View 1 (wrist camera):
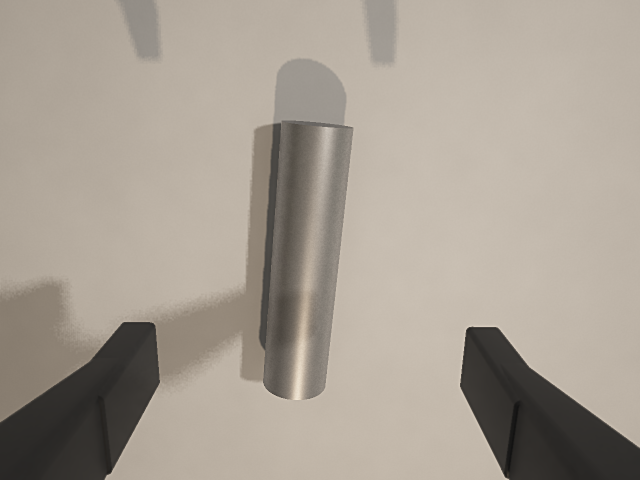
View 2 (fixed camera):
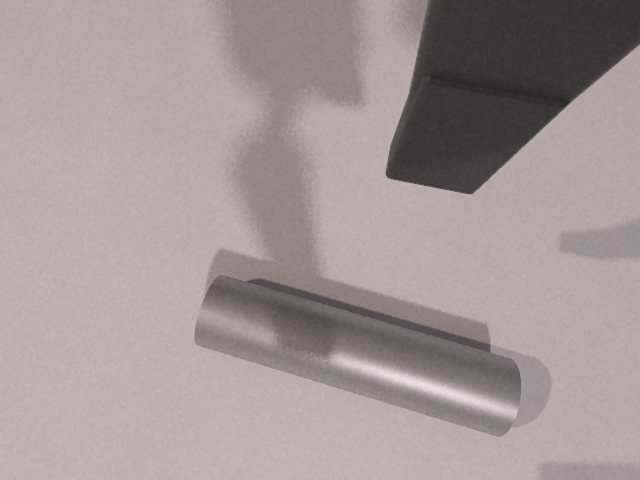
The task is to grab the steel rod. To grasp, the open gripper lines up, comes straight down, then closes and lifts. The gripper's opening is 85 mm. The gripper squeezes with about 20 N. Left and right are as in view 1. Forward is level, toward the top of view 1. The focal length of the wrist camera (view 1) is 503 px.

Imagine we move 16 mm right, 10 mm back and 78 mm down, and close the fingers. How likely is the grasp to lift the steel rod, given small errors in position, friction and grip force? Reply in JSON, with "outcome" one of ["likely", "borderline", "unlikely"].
{"outcome": "unlikely"}
